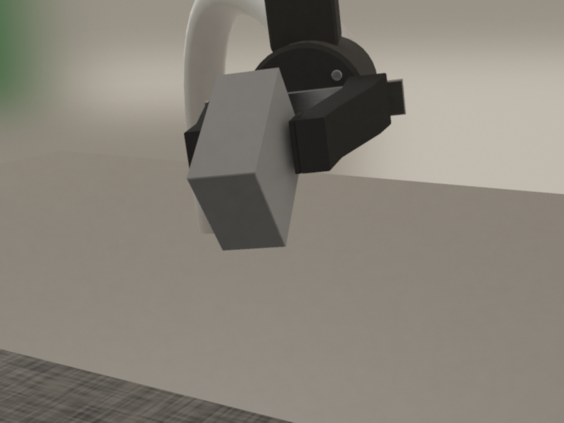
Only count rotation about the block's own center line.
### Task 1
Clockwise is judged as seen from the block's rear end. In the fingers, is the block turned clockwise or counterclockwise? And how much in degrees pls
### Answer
clockwise, 4.1 deg

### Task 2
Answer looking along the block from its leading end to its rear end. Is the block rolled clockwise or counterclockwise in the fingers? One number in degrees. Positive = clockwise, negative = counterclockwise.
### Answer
-4.1

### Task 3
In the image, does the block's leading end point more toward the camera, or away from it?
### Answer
toward

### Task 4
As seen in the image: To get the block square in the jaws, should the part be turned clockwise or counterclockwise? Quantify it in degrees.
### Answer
clockwise, 4.1 deg

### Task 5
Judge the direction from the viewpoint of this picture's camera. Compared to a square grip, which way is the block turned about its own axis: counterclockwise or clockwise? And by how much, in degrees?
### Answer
counterclockwise, 4.1 deg
